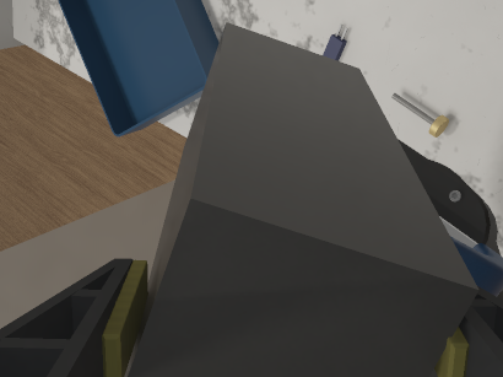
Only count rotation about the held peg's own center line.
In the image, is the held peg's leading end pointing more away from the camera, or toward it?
Away

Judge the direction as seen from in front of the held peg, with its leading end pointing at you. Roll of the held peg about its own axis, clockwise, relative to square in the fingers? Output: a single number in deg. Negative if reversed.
-18

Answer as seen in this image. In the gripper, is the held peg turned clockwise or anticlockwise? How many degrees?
18° clockwise

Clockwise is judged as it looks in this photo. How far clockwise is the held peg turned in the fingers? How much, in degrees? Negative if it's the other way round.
18
